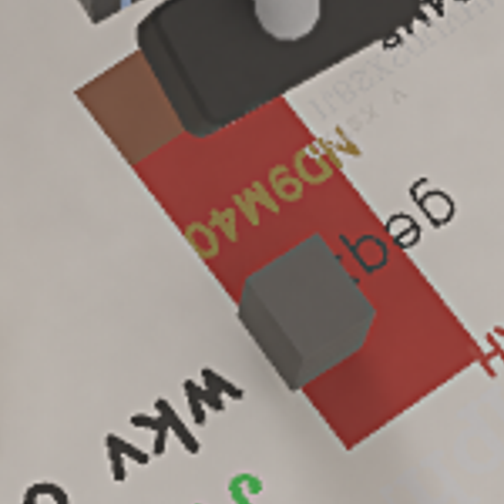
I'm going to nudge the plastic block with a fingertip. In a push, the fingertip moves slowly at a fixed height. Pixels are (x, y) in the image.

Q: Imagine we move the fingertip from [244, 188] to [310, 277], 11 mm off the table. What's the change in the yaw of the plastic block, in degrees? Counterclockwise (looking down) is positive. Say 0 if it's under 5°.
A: -9
